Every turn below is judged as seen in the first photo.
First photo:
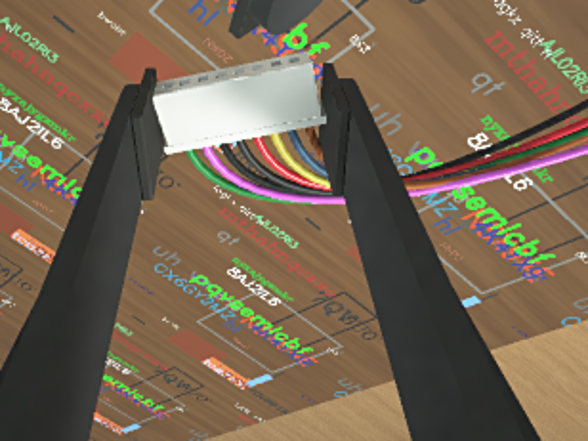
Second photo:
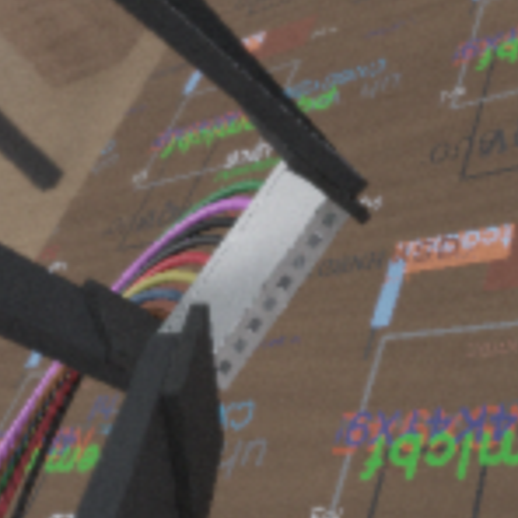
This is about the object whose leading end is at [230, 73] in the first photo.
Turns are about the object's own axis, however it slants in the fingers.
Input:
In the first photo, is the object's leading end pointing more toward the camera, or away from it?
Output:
toward

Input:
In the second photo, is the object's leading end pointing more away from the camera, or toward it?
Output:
toward
